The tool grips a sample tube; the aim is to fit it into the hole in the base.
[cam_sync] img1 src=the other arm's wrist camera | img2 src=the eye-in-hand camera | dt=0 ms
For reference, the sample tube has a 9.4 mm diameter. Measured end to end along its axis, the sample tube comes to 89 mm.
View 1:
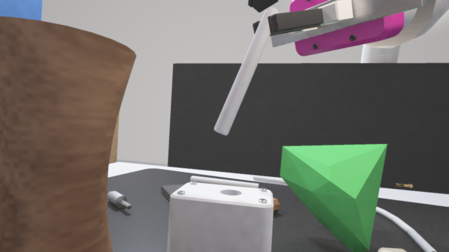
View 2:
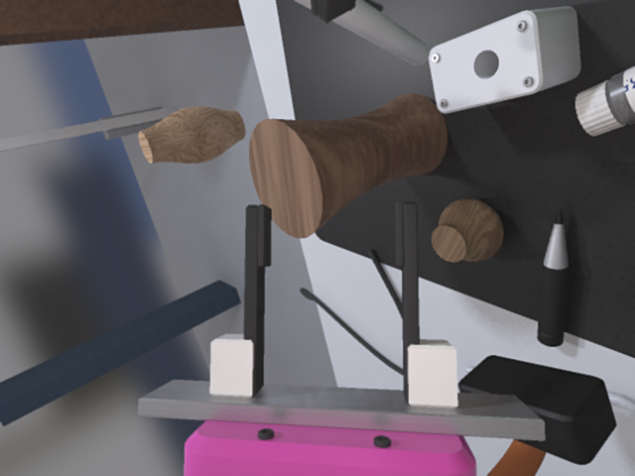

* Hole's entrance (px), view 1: x=231, y=192
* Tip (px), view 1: x=220, y=132
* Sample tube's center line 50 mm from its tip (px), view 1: x=250, y=62
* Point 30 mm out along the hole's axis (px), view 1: x=233, y=139
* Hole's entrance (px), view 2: x=486, y=64
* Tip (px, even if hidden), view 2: x=420, y=54
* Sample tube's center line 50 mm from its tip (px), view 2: x=363, y=19
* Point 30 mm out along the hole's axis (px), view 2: x=448, y=73
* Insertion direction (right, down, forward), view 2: [0.76, -0.36, 0.53]
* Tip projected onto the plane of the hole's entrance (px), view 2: x=463, y=46
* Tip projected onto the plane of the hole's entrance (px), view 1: x=217, y=186
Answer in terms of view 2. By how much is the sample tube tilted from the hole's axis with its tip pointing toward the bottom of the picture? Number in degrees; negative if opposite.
15
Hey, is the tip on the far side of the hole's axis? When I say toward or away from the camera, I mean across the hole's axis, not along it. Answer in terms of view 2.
Yes
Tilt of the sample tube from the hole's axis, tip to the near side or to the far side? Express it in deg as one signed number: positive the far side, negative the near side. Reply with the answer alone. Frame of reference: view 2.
17
